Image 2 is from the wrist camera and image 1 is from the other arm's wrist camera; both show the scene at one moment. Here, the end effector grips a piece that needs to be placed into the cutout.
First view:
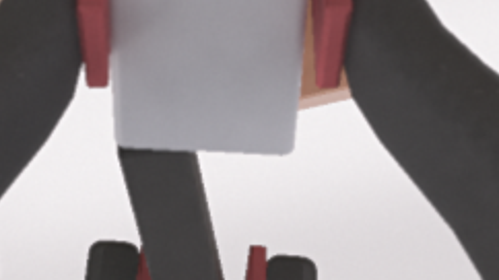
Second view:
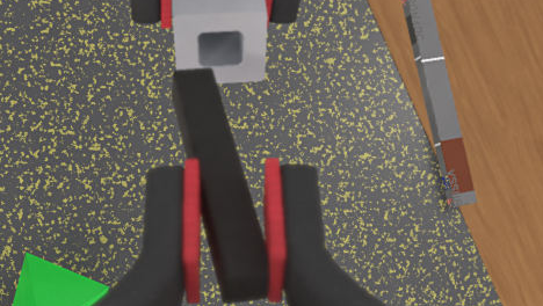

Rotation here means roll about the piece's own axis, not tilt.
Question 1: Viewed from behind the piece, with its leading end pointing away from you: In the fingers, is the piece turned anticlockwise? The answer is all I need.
no
